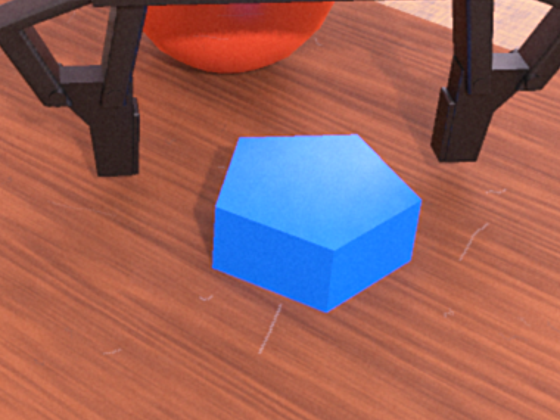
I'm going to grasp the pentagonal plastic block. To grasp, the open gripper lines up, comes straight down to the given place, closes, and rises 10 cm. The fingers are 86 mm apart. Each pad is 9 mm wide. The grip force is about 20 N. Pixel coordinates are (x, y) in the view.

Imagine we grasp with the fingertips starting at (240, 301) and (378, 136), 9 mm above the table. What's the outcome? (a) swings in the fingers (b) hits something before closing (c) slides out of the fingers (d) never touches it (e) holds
e
